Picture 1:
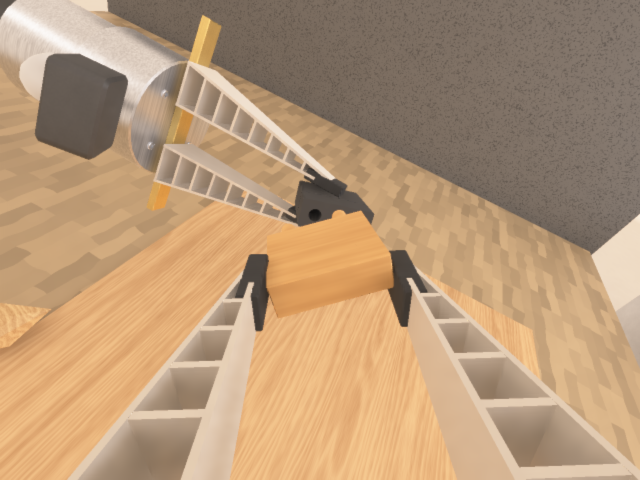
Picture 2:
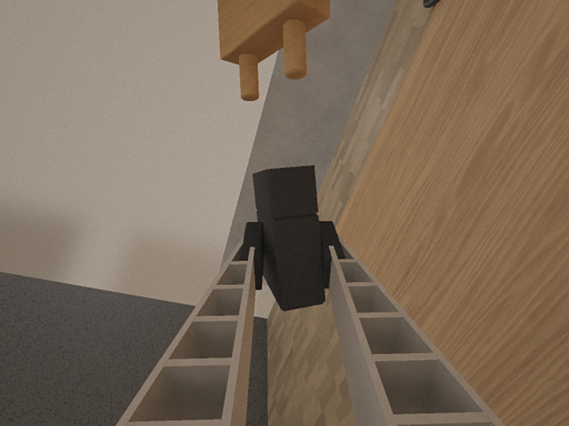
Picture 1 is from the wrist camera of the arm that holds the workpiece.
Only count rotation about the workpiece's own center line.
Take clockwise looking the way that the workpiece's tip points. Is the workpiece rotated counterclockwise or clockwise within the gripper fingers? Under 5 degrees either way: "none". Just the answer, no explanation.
Counterclockwise
